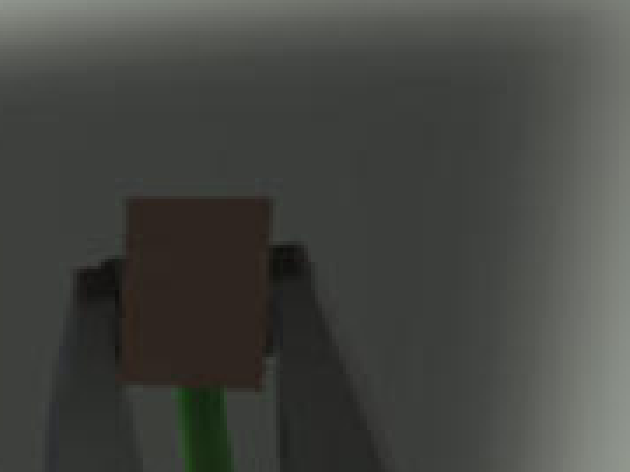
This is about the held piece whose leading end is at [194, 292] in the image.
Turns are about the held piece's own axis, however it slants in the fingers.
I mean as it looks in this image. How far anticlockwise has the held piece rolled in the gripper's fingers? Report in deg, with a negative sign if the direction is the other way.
-9
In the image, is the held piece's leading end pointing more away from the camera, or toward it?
Toward
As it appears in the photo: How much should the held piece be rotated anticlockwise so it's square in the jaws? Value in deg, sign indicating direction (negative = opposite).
9
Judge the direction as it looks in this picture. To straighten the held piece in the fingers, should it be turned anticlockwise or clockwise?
Anticlockwise
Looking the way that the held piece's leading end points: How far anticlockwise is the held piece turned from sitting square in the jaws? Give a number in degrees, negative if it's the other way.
9
